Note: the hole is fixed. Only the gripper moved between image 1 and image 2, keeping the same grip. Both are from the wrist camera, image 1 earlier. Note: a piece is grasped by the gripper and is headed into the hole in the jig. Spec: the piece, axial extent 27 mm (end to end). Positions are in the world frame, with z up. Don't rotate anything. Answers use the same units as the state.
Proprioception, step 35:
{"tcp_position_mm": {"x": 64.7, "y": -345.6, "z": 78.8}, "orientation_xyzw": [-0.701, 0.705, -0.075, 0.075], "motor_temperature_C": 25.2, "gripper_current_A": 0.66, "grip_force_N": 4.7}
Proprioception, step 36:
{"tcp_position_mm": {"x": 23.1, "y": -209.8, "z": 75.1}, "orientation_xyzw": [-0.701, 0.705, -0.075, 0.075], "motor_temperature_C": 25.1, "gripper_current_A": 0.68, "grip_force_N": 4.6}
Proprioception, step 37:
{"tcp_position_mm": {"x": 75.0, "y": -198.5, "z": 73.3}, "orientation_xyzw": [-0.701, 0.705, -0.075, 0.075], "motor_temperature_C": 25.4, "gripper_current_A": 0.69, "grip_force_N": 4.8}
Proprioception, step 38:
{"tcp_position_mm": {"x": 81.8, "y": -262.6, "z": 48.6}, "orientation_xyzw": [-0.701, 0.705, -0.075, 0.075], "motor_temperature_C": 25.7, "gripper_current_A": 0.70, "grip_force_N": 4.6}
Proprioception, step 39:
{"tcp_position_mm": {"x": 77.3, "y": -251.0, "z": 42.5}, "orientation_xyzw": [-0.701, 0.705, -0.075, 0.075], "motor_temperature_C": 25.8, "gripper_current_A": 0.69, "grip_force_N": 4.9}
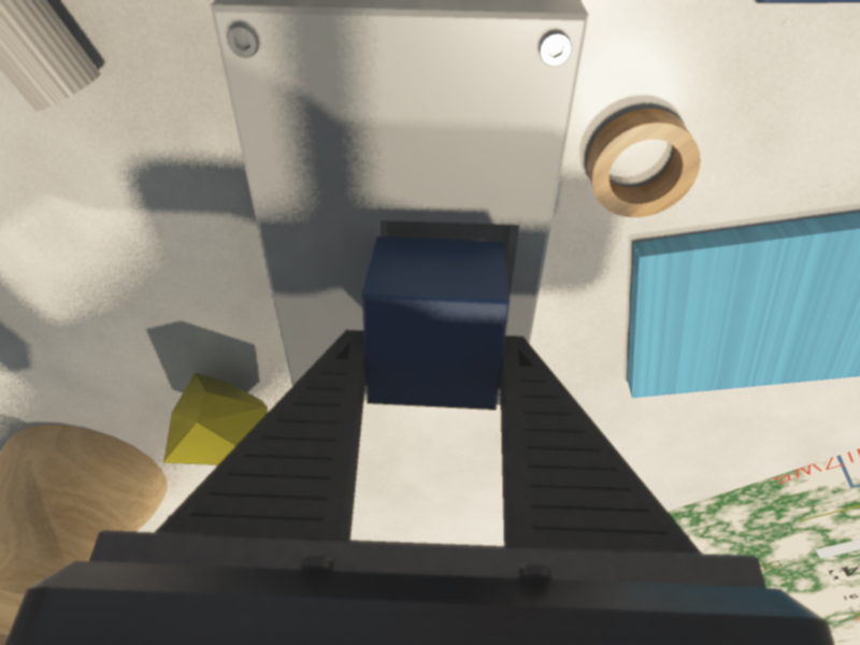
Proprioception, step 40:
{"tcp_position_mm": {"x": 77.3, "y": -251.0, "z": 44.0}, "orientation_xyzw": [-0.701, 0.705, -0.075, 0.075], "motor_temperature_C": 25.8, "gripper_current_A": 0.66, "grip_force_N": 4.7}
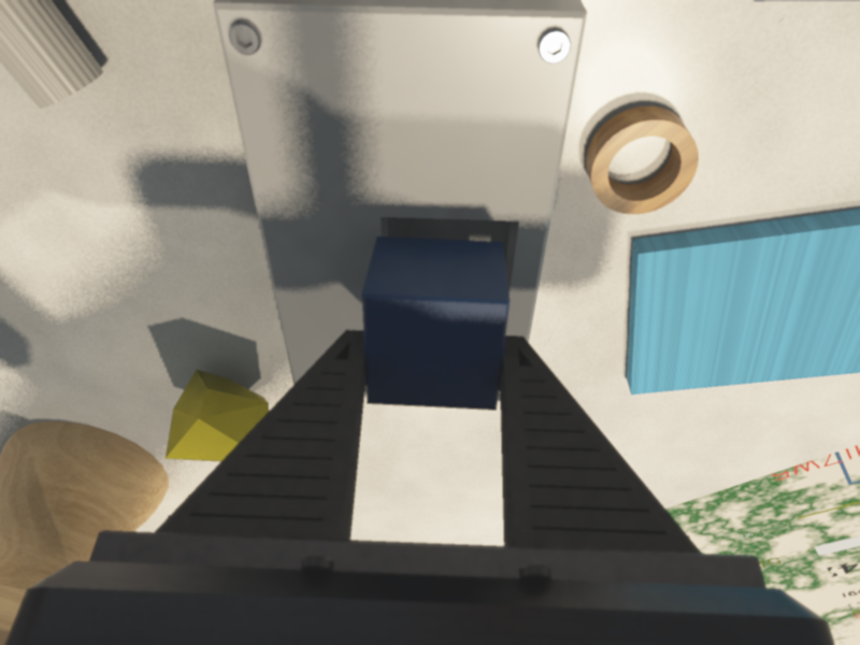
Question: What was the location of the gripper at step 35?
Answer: {"x": 64.7, "y": -345.6, "z": 78.8}
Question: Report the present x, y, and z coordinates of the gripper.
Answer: {"x": 77.3, "y": -251.0, "z": 44.0}
